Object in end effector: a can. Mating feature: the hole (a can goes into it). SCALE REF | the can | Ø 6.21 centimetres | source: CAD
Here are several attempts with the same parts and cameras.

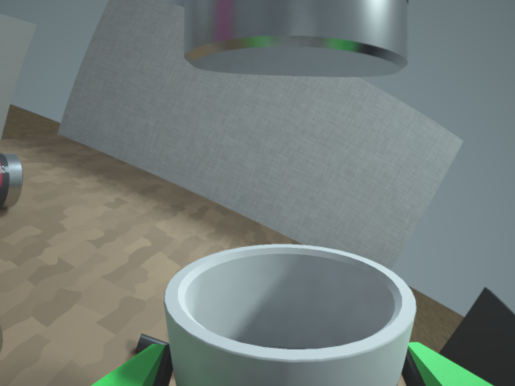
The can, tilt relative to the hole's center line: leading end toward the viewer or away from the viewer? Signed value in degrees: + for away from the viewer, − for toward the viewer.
0
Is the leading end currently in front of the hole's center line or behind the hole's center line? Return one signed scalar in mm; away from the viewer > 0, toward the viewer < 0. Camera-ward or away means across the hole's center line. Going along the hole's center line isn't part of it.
+1
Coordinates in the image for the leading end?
[295, 65]

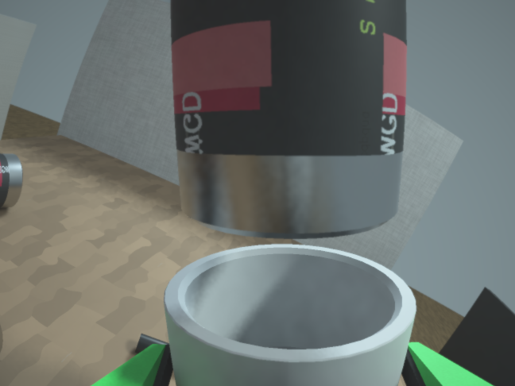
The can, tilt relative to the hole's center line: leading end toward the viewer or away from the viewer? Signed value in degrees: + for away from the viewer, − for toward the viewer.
+2
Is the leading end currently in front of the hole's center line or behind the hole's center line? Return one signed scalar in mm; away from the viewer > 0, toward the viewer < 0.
-2
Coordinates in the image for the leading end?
[289, 205]

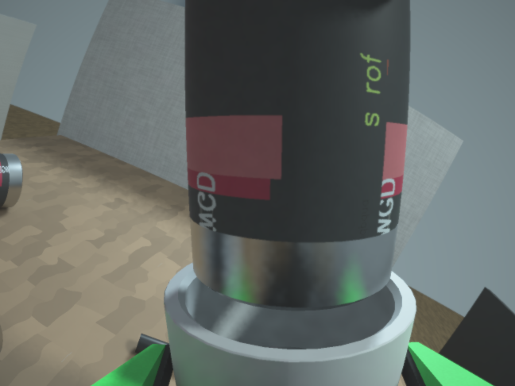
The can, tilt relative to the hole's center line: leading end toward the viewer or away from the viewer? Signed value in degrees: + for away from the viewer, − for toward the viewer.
0
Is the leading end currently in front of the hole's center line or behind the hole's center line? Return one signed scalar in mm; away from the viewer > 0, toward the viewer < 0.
+1
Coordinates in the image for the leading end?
[292, 265]

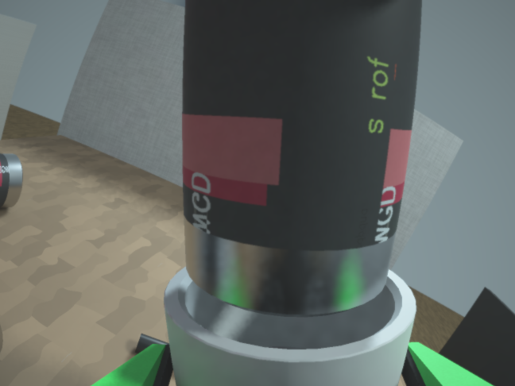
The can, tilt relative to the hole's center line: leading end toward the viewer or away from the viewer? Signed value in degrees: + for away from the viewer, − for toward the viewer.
+3
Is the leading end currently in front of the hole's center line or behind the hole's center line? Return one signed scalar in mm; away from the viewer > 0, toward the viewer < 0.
-1
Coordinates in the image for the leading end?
[286, 266]

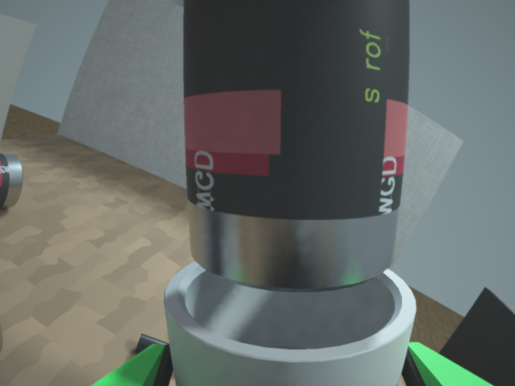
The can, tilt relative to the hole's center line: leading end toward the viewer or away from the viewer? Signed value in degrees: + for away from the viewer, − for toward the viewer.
0
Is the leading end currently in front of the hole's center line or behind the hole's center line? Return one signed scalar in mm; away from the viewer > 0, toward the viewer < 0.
0
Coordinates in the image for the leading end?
[291, 250]

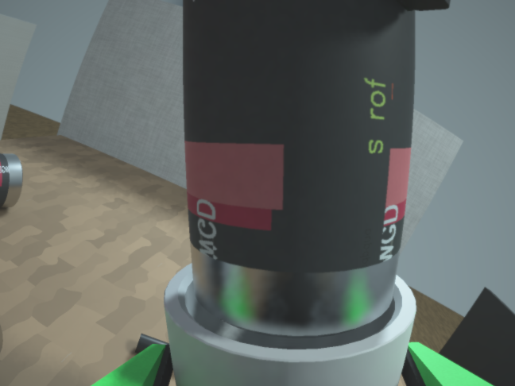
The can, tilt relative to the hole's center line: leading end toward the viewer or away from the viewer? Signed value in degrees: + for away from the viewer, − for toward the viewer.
0
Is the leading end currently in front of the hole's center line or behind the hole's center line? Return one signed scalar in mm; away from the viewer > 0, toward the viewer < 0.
-3
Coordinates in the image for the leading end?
[293, 287]

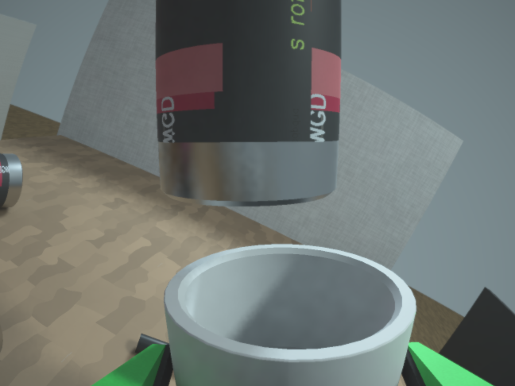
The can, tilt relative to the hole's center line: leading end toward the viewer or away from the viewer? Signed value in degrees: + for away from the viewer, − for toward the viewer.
0
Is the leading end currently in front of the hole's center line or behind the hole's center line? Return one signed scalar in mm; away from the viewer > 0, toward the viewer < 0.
+24
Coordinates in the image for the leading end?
[248, 188]

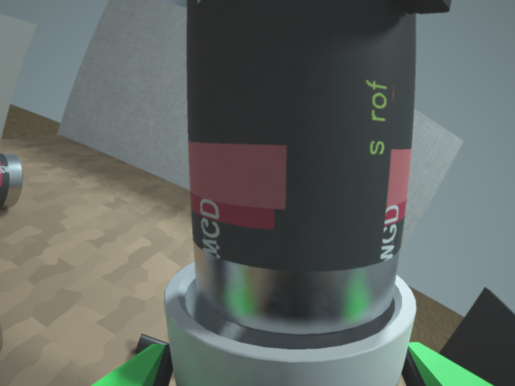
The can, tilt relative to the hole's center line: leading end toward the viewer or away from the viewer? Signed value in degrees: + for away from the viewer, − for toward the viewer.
0
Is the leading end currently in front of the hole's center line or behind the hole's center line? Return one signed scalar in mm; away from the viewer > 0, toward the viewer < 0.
-1
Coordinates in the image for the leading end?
[294, 286]
